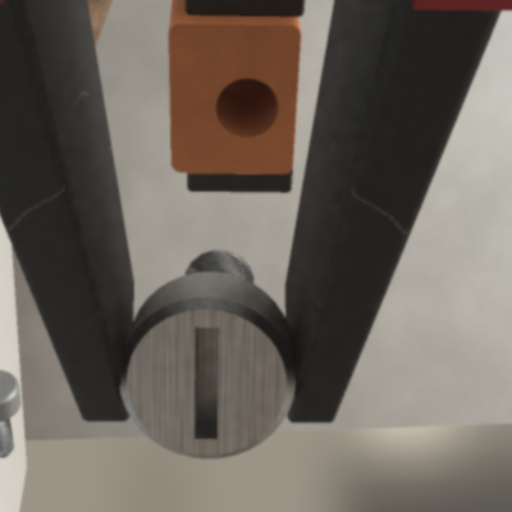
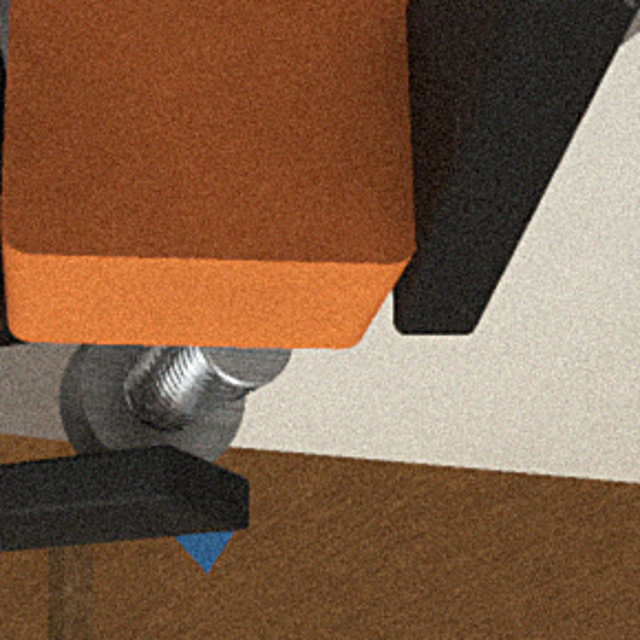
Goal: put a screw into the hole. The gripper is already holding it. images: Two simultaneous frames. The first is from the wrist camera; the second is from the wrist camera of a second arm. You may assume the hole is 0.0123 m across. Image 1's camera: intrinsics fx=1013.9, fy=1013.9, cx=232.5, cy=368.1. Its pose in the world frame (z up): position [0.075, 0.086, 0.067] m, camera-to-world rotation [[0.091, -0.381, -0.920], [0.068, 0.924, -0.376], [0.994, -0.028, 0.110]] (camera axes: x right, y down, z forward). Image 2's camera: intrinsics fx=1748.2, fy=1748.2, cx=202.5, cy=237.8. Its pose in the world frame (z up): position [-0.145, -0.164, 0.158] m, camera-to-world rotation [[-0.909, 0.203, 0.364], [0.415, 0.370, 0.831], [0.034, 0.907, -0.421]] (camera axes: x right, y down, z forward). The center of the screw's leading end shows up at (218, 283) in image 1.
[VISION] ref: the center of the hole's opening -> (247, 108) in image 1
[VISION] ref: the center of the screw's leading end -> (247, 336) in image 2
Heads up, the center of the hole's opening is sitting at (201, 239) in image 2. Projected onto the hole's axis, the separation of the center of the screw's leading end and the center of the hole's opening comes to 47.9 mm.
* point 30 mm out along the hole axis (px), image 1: (250, 180)
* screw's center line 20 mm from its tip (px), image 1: (213, 325)
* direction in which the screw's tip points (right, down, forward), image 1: [0.03, -0.39, 0.92]
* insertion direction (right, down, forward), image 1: [-0.01, -0.62, 0.78]
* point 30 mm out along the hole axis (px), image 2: (177, 335)
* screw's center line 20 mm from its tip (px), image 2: (189, 372)
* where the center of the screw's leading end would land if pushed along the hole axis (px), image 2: (306, 184)
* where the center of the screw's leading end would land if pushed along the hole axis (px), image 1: (219, 151)
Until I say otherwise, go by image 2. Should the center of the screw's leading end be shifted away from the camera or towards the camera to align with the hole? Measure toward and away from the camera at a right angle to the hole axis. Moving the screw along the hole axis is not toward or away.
towards
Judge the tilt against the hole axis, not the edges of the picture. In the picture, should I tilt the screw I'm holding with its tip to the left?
Yes
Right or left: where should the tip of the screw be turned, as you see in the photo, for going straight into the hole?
left
